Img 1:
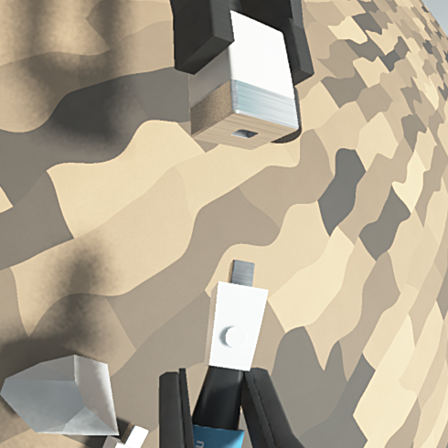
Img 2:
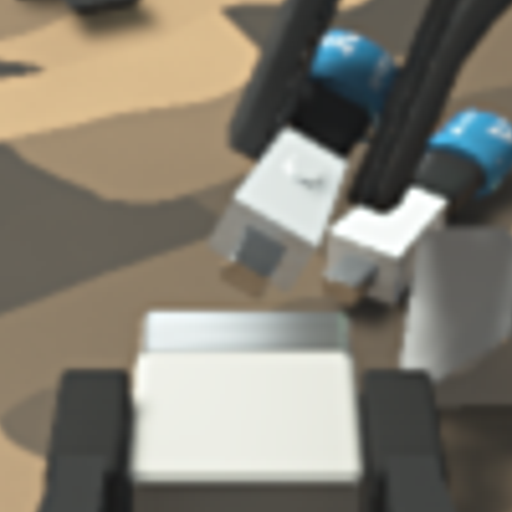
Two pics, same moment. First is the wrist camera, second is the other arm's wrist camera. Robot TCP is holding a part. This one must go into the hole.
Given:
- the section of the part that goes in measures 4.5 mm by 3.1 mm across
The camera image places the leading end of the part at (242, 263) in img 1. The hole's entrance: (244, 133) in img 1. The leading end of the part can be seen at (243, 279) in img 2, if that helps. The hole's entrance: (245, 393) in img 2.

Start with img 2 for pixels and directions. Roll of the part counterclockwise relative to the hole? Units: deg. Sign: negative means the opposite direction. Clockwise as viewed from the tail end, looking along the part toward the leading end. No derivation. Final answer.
26
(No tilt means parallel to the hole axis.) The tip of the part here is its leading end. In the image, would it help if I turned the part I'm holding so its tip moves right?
Yes
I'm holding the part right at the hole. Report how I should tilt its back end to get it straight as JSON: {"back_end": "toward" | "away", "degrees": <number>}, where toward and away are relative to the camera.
{"back_end": "away", "degrees": 10}
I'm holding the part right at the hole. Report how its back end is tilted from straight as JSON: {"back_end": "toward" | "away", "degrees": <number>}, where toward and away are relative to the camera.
{"back_end": "toward", "degrees": 10}
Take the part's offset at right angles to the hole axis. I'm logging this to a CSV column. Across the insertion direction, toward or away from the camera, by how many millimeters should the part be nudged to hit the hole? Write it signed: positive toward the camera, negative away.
3.0
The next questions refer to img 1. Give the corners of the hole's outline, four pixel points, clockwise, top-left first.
(229, 134), (240, 128), (259, 133), (248, 138)
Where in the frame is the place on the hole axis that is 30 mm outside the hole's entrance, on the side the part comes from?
(251, 285)
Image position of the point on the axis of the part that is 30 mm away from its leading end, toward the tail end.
(215, 418)
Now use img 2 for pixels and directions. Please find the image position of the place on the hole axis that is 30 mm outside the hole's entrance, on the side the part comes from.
(245, 231)
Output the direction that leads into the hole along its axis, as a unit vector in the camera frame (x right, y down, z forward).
[0.00, 0.37, -0.93]
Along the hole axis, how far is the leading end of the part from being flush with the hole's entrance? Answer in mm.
25.6 mm
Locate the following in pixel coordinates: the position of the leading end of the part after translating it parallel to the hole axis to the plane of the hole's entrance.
(243, 423)
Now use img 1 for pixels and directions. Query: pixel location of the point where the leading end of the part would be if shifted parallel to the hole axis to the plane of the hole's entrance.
(236, 138)
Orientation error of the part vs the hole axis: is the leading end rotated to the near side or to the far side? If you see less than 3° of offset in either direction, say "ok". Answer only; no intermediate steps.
Far side
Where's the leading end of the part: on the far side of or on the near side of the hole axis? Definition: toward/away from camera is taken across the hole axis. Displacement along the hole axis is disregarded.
Far side
